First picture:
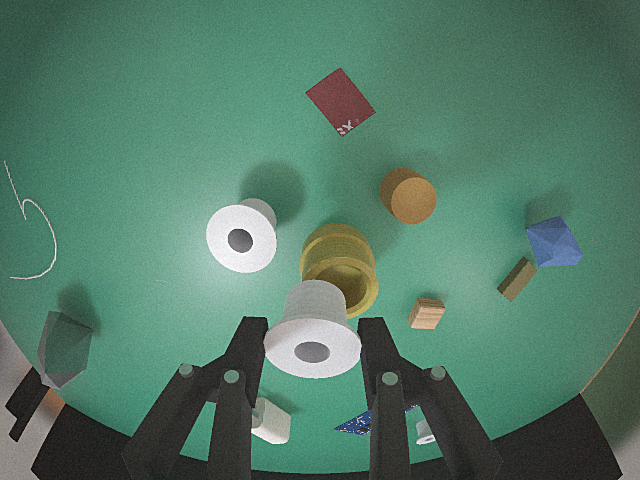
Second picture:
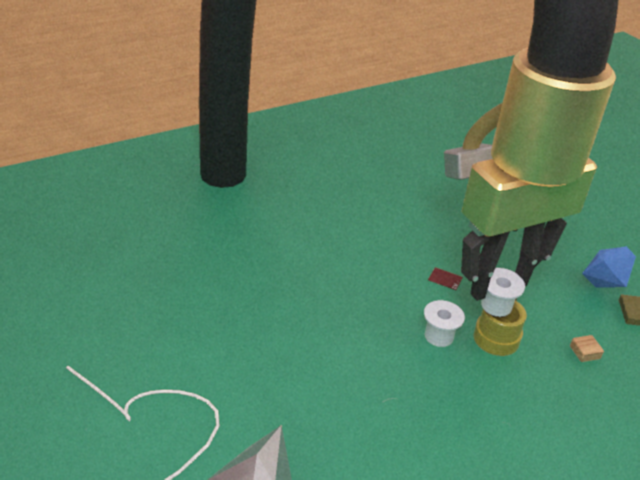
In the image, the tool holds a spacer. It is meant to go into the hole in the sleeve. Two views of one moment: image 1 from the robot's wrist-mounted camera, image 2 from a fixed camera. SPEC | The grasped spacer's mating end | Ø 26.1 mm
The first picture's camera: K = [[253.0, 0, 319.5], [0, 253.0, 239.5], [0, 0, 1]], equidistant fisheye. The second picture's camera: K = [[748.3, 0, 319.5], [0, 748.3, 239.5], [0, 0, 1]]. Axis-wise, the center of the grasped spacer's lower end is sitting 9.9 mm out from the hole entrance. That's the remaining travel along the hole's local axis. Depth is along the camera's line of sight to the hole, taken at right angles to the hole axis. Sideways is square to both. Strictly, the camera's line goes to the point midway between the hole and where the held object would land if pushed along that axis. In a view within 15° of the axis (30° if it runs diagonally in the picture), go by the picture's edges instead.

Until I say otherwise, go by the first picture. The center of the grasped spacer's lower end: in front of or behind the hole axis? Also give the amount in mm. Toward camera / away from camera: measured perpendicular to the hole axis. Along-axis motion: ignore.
1.3 mm in front
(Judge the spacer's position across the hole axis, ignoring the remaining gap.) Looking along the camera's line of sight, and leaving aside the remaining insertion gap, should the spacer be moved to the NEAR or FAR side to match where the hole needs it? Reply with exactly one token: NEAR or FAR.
FAR
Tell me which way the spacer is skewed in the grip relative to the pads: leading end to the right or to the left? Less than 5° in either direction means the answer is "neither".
neither
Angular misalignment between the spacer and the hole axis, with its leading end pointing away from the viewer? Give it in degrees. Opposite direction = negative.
-1.8
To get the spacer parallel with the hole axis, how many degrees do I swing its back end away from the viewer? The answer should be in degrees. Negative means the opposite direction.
-1.8
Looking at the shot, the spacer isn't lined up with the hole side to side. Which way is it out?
Left
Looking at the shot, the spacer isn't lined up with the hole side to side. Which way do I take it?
Right
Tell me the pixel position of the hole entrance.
(339, 291)
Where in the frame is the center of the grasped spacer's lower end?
(315, 303)
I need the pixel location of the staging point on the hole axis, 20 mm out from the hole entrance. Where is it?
(342, 320)
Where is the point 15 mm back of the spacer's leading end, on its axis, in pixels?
(313, 328)
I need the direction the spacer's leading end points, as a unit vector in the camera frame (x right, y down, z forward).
[0.03, -0.45, 0.89]
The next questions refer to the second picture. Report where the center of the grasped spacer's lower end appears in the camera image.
(496, 305)
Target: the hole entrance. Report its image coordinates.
(505, 310)
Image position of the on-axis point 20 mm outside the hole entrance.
(510, 293)
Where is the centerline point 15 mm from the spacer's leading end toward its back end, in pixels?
(500, 292)
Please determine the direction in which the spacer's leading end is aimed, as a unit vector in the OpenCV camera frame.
[-0.06, 0.76, 0.65]
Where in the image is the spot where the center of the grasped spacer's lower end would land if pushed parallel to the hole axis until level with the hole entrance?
(494, 313)
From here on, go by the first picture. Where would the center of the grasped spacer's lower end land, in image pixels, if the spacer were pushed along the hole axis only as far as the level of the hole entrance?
(315, 290)
